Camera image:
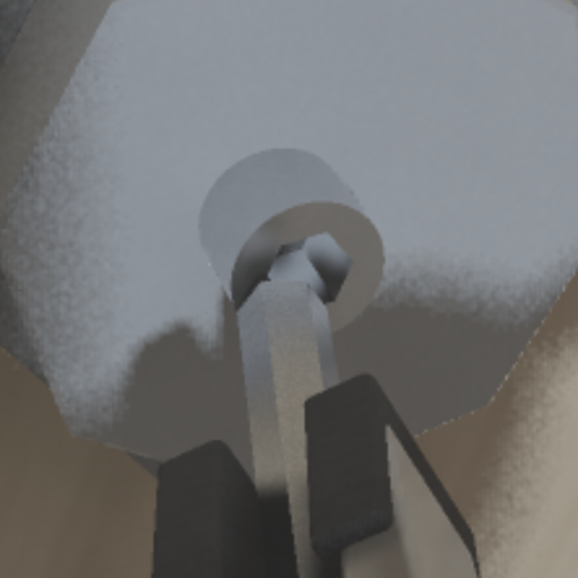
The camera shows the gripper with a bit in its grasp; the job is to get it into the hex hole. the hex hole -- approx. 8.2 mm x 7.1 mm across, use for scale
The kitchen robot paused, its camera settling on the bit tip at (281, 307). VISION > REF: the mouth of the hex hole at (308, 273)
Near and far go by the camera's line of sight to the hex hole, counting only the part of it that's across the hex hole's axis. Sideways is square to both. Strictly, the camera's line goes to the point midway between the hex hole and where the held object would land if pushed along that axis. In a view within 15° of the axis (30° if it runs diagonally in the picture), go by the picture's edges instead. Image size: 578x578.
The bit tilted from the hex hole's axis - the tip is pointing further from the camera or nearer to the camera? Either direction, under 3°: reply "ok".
ok
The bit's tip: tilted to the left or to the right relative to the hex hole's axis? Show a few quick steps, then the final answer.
Tip at (281, 307)
20 mm back along its center line: (306, 480)
If it were straight, that would be at (362, 443)
The difference has a component of 68.1 px to the left
At about 13.21 px/mm, that's 68.1 / 13.21 = 5.2 mm
Its rear end leans asin(5.2 / 20) = 15° that way, so its tip points to the right
Answer: Right
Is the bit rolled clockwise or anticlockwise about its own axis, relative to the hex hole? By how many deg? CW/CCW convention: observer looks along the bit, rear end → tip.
Clockwise, 7°
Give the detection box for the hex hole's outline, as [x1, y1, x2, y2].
[265, 234, 351, 312]
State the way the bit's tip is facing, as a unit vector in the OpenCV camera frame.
[-0.09, -0.62, 0.78]
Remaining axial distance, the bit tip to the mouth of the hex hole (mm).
1.8 mm
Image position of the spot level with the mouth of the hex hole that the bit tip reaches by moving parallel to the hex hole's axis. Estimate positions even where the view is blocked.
(275, 296)
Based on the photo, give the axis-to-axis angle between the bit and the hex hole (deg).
15°
